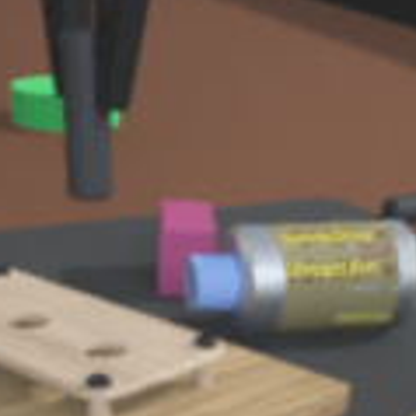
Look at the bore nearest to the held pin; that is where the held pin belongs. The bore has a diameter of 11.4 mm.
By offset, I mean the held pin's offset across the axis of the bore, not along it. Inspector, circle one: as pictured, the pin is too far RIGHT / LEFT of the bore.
Left

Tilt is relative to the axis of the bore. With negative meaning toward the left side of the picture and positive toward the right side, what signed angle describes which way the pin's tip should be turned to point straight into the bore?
-2°

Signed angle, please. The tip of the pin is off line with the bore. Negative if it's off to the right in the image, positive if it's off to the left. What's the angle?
-2°

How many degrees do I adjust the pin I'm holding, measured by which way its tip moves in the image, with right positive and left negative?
-2°
